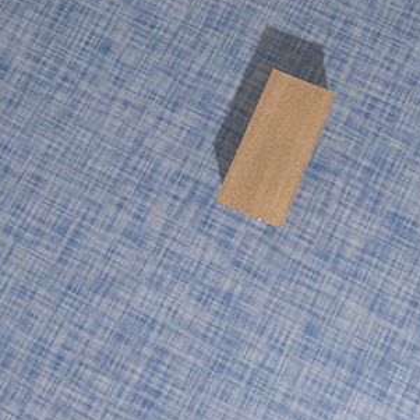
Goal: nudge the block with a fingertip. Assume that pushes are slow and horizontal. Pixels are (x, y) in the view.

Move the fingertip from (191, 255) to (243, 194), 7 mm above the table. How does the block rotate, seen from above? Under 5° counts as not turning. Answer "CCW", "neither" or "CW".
neither
